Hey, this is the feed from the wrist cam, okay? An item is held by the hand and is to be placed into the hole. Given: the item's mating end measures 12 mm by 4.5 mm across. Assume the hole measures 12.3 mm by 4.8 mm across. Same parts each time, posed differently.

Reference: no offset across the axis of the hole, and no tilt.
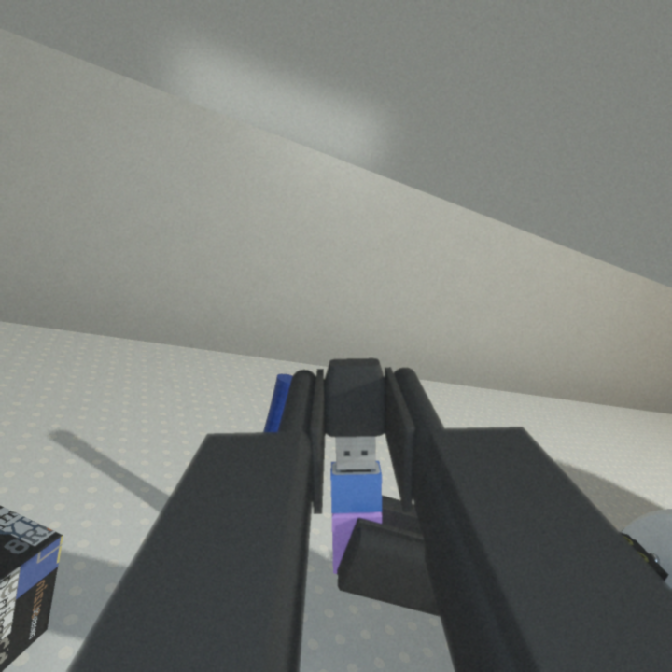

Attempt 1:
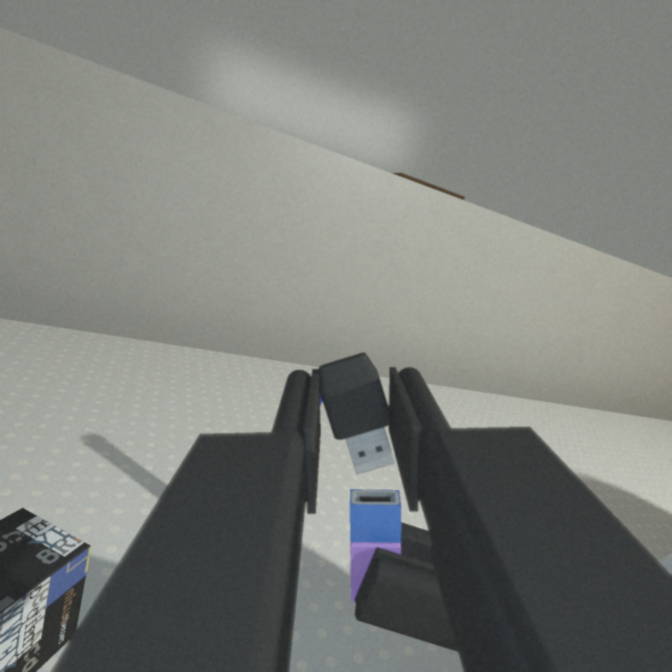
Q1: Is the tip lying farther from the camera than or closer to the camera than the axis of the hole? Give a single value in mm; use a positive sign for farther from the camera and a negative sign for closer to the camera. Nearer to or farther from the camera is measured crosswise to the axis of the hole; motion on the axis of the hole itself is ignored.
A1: 0.0
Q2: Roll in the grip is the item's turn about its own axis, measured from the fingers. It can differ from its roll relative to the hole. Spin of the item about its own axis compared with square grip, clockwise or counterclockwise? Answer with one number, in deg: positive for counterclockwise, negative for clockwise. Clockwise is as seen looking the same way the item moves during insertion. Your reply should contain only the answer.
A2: -1
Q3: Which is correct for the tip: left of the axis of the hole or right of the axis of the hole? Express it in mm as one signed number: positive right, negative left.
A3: 0.1
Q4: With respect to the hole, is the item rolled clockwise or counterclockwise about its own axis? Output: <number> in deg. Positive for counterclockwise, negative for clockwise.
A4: 4
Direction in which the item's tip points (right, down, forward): [0.30, 0.95, 0.08]

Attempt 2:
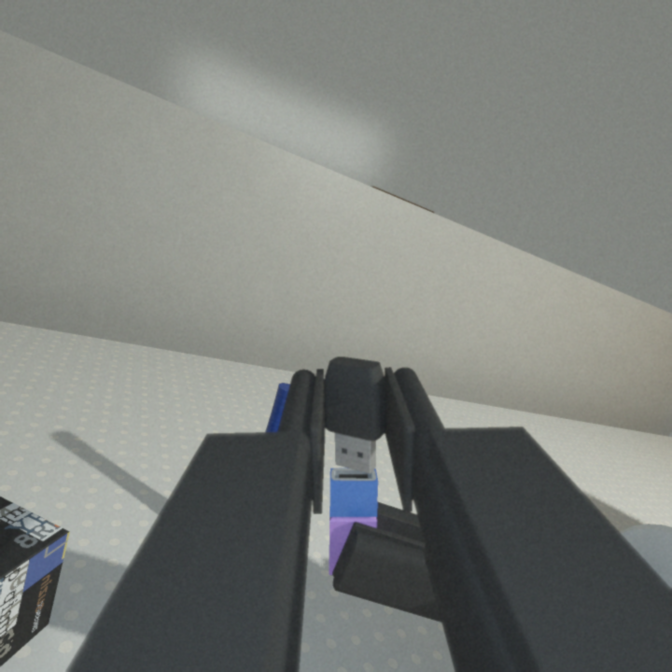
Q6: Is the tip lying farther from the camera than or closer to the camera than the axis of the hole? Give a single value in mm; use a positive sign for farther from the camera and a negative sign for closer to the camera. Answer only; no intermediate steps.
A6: -7.1
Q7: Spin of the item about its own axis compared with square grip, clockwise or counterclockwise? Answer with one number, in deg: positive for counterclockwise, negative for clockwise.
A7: -28
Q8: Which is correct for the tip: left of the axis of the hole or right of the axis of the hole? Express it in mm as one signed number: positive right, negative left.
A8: 0.5
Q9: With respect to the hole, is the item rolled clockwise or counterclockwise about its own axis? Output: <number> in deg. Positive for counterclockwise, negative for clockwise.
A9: -28
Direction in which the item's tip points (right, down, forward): [0.02, 0.97, 0.25]

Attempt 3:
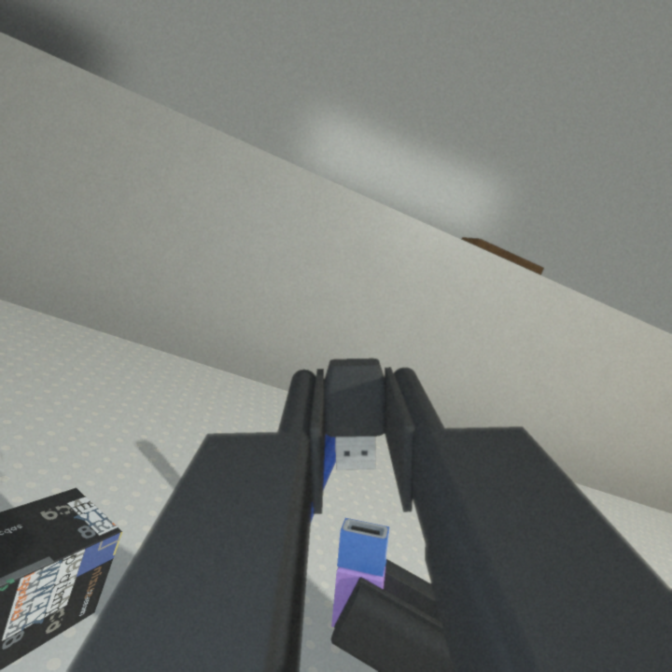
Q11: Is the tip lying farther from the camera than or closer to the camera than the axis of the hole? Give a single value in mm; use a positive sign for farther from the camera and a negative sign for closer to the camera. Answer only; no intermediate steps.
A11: -7.6
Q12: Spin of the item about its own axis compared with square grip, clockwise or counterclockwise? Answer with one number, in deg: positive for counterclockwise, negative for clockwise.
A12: 0
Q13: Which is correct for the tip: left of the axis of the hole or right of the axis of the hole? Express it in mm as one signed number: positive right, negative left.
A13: -5.0
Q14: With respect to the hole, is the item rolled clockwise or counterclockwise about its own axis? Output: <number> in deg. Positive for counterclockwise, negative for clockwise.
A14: 14
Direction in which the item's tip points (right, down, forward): [0.02, 0.97, 0.25]

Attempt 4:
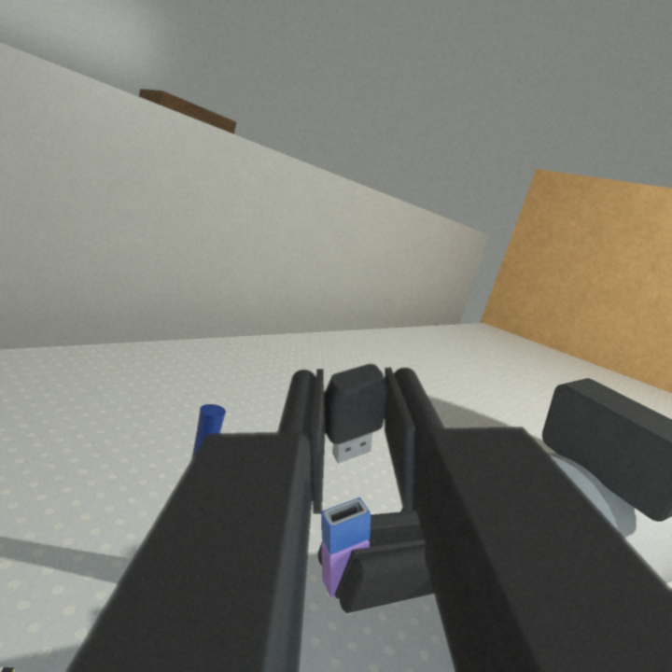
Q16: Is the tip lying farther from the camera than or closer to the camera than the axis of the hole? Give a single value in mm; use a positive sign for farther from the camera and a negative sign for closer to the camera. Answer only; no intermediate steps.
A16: 0.5
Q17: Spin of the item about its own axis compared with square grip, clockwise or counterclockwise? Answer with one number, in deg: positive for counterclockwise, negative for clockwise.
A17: 24
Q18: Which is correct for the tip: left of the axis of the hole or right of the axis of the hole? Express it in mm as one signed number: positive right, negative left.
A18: 1.6
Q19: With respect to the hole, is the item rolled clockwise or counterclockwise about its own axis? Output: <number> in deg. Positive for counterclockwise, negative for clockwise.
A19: 0
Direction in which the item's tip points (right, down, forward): [-0.03, 0.80, 0.60]

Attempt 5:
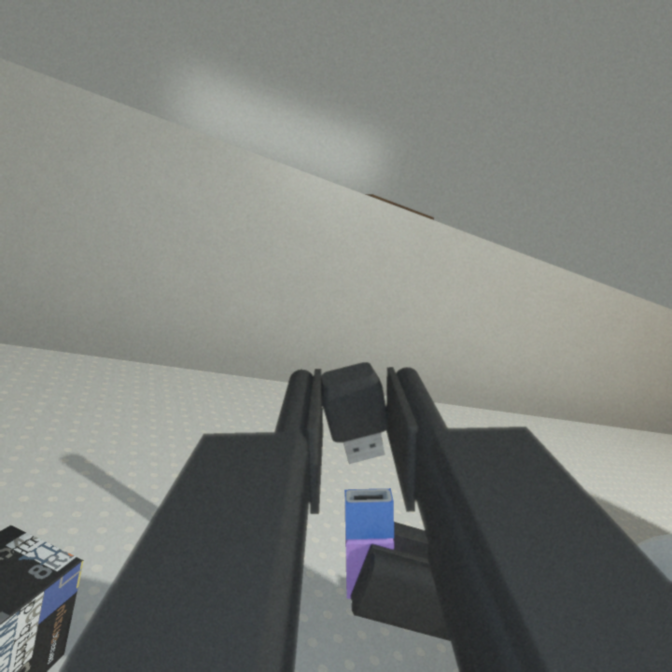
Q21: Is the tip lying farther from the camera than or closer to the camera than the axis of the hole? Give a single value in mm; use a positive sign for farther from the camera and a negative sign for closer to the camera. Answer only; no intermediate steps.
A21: 2.0
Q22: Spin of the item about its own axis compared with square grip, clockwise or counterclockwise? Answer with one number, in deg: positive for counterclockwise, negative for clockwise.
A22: 8
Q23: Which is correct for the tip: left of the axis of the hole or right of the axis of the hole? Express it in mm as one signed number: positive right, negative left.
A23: -0.8
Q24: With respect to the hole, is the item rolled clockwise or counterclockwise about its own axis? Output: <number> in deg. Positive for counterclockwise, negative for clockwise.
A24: 6
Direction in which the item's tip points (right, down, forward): [0.19, 0.82, 0.53]
